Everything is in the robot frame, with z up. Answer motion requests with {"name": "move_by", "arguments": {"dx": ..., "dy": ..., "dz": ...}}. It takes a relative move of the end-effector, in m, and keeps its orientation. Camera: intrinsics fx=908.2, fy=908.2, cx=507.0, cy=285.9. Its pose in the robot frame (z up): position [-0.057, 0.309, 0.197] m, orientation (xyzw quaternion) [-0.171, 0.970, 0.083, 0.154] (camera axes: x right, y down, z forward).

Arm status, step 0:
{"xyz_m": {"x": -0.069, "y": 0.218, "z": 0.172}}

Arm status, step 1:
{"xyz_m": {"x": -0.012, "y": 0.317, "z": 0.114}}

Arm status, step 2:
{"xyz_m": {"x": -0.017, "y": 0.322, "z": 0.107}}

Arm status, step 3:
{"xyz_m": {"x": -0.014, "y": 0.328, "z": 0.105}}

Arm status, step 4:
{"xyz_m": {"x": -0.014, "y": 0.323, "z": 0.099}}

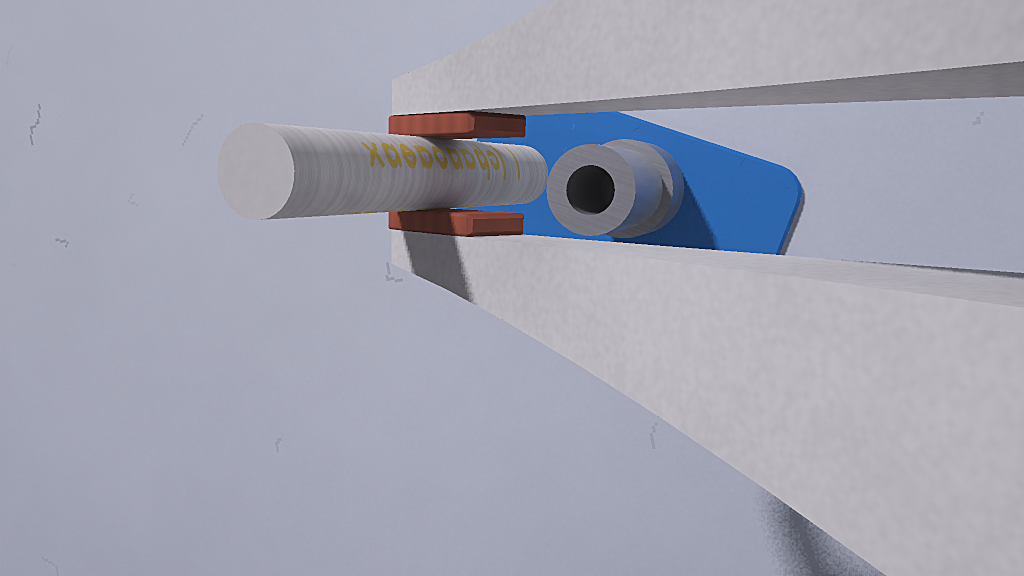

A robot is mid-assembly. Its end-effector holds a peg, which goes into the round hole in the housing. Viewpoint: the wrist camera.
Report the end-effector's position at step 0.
{"x": -0.069, "y": 0.218, "z": 0.172}

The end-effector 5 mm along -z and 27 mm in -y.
{"name": "move_by", "arguments": {"dx": 0.000, "dy": -0.027, "dz": -0.005}}
